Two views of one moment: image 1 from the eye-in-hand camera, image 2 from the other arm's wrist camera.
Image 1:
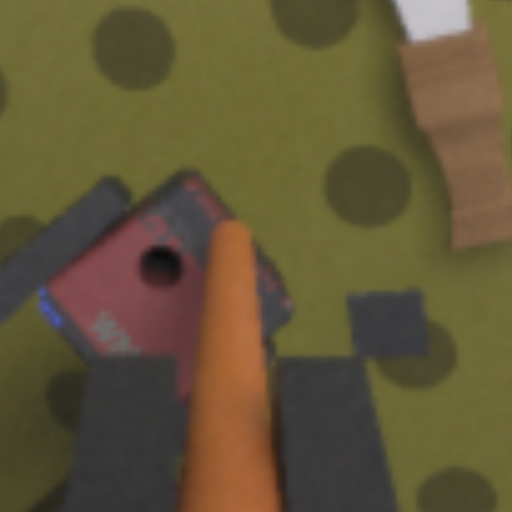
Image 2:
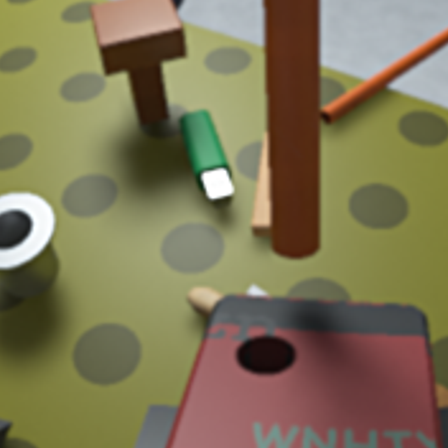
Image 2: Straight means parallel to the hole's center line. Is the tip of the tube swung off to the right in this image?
Yes.
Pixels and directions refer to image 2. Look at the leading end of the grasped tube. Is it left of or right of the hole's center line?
Right
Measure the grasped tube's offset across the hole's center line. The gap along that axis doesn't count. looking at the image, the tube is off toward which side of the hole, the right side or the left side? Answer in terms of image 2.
the right side
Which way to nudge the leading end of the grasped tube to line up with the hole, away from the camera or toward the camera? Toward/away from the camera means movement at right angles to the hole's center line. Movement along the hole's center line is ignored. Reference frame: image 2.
Toward
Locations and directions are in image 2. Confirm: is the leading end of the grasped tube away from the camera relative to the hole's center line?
Yes
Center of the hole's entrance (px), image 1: [160, 267]
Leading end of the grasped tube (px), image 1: [230, 240]
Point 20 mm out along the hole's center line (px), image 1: [157, 288]
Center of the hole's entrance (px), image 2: [266, 354]
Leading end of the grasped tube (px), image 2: [296, 245]
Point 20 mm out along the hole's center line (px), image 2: [263, 230]
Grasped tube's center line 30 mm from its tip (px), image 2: [292, 46]
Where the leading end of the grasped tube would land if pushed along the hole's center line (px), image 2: [295, 296]
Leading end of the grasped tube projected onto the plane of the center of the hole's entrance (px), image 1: [229, 232]
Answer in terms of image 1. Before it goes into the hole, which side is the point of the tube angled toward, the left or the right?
It's angled toward the right.
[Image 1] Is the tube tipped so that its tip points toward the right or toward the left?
Its tip points toward the right.
